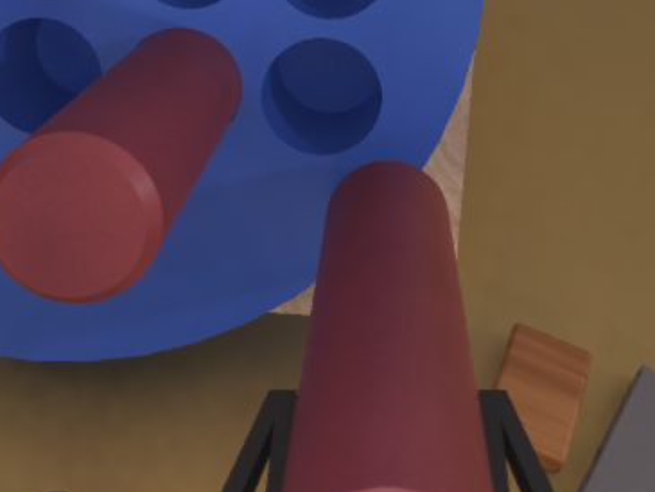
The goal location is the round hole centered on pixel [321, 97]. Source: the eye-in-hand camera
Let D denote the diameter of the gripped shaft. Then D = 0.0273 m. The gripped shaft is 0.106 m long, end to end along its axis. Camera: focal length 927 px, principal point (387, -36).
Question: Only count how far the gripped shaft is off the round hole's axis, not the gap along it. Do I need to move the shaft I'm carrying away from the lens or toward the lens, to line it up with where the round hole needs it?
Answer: I need to move it toward the lens.

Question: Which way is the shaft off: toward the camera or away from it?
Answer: Away from the camera, 23.2 mm.

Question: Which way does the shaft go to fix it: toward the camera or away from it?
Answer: Toward the camera, 23.2 mm.

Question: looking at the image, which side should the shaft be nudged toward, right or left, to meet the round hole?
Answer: left

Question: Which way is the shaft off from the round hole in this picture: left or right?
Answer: right

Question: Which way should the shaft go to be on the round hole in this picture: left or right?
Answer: left
